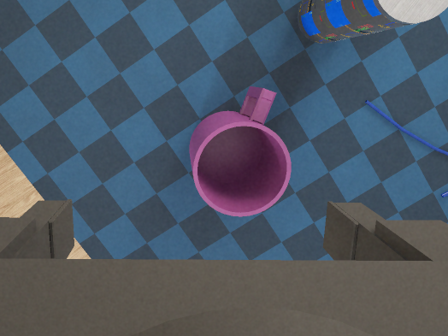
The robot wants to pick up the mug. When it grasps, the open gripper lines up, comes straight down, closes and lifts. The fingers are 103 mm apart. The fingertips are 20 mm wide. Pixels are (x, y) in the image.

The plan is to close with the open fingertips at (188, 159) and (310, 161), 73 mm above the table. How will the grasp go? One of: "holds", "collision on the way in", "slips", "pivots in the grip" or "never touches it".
holds
